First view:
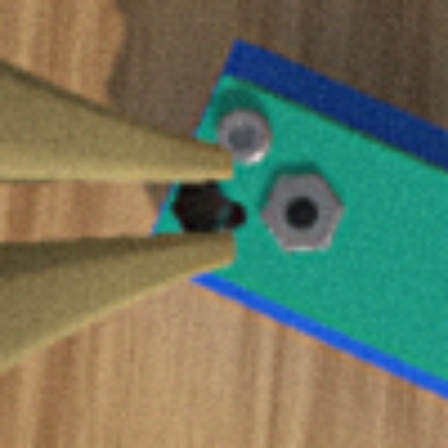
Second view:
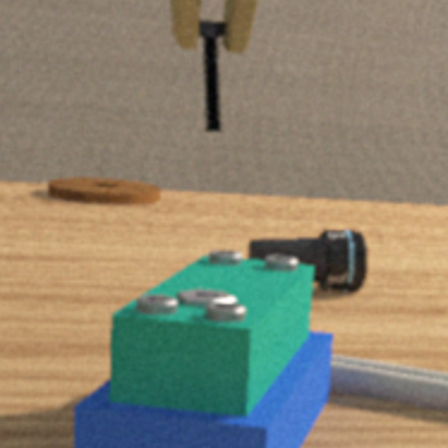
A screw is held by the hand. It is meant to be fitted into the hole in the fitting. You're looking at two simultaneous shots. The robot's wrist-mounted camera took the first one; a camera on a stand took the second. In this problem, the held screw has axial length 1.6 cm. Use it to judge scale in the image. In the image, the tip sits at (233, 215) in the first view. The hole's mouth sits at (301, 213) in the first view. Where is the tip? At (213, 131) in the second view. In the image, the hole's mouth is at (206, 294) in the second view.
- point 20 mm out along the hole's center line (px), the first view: (258, 215)
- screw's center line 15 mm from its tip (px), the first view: (200, 206)
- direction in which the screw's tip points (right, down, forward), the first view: [0.03, 0.09, 1.00]
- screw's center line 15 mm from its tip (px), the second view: (209, 30)
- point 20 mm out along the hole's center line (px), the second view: (211, 170)
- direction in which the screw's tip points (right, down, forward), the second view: [0.00, 0.97, 0.25]
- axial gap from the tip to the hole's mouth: 26.2 mm
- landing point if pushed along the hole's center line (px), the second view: (206, 296)
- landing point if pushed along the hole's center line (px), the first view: (292, 212)
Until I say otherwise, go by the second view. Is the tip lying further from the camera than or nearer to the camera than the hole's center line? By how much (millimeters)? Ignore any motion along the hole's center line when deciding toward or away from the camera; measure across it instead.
nearer, 1.0 mm
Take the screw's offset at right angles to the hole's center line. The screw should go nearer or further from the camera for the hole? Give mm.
Further, 1.0 mm.
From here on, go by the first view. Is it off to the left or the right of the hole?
left
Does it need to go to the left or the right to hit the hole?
right
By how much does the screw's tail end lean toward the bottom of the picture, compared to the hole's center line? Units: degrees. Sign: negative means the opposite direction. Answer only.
-4
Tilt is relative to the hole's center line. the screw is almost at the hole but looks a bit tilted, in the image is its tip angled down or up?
its tip is angled down.
